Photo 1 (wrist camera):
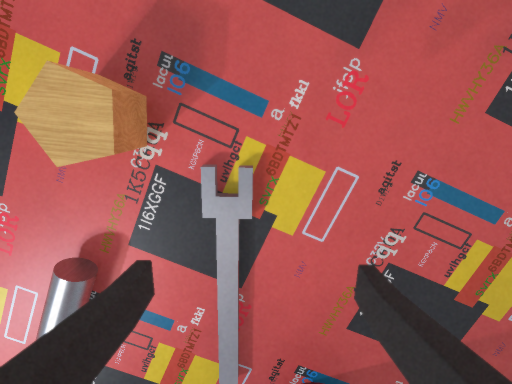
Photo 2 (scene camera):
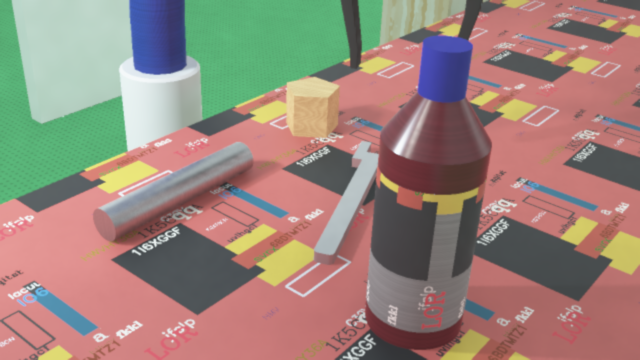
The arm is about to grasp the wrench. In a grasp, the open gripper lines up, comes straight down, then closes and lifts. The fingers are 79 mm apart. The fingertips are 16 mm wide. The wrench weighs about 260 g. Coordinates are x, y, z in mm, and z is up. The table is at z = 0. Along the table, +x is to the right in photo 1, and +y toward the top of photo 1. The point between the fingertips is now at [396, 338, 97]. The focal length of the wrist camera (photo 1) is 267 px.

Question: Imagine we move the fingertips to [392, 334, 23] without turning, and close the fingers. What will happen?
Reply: The fingers miss it, and close on air.

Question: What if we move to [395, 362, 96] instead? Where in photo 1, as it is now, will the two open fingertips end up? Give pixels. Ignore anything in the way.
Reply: [145, 219] and [360, 224]

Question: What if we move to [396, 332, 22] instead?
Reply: [196, 222] and [315, 224]
